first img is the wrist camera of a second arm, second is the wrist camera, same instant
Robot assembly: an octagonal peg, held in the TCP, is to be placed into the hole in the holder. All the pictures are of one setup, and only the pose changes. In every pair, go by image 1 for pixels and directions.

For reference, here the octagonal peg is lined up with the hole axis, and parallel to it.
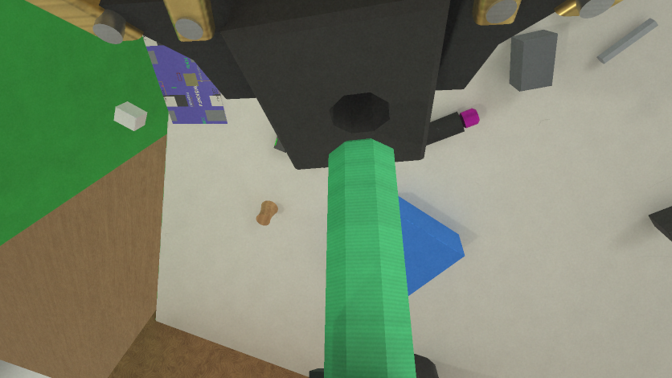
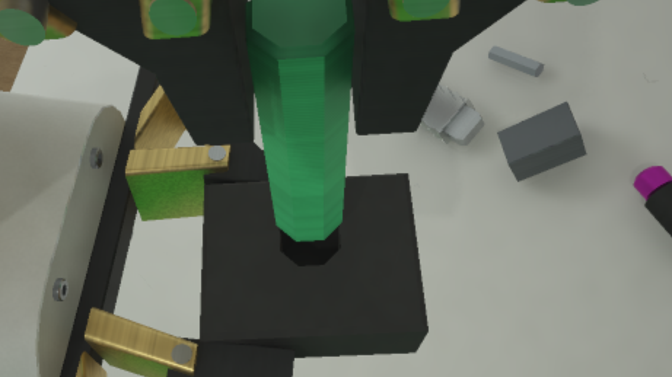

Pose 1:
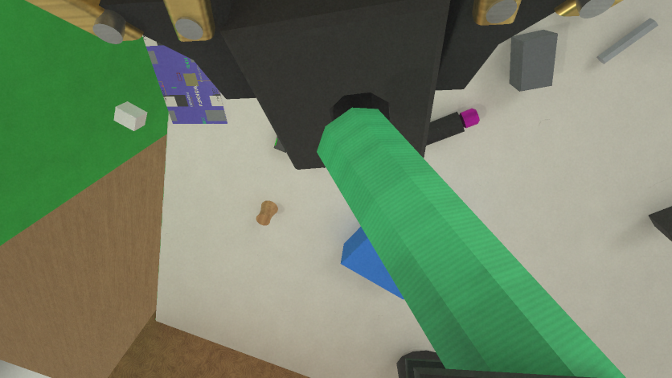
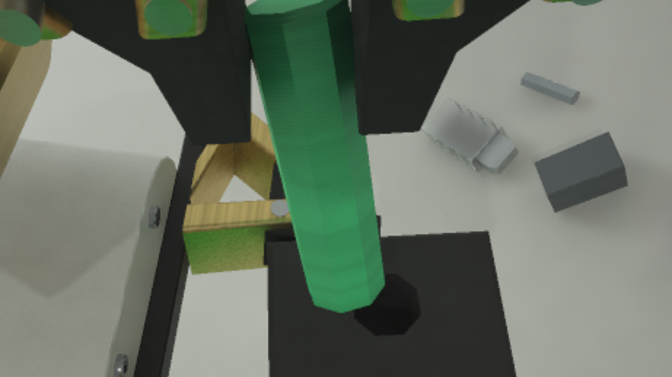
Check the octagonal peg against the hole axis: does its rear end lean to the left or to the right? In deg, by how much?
26 degrees right
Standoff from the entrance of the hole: 13 mm

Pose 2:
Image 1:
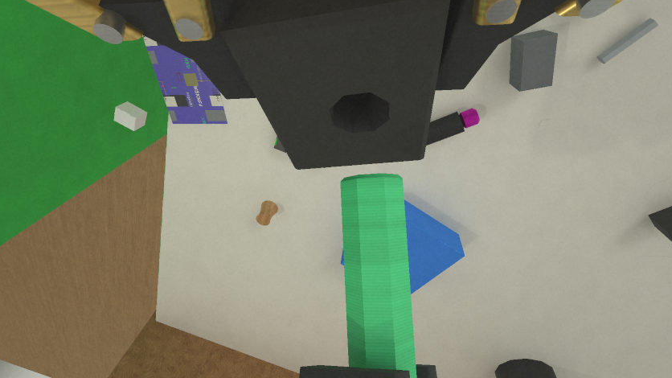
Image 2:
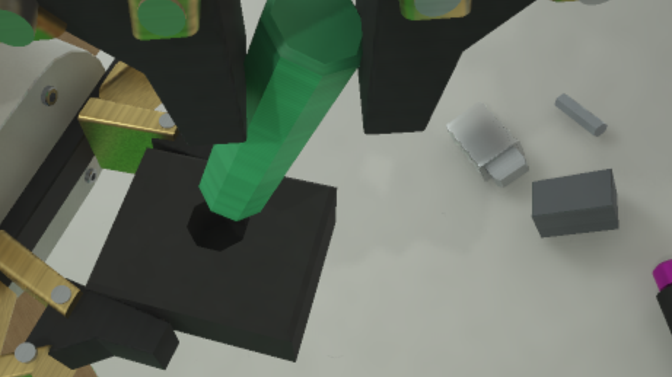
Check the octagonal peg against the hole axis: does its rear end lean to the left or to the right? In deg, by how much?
1 degree right
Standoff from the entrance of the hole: 15 mm

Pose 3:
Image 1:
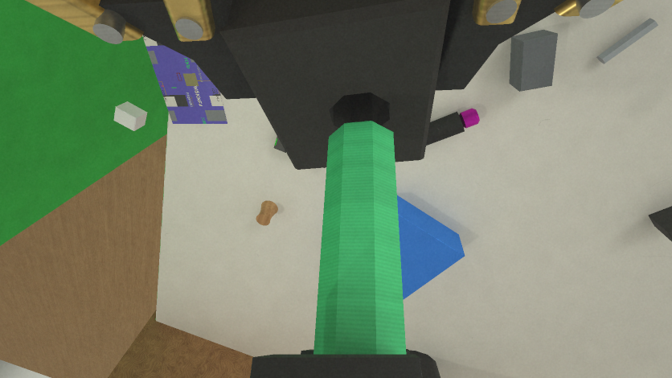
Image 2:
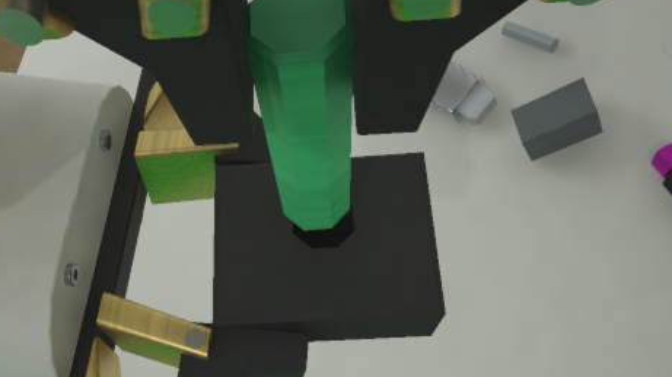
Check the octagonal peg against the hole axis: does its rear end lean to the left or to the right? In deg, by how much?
2 degrees left
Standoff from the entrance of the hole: 8 mm

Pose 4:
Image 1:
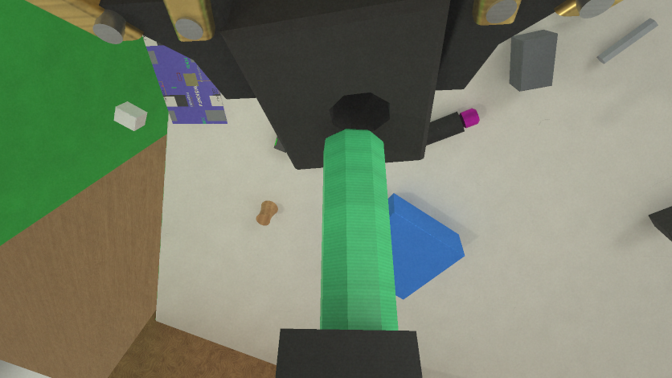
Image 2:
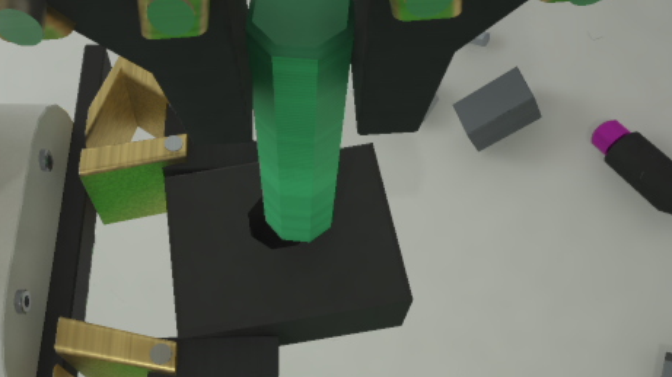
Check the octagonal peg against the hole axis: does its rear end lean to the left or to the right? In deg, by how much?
0 degrees
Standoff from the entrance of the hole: 5 mm
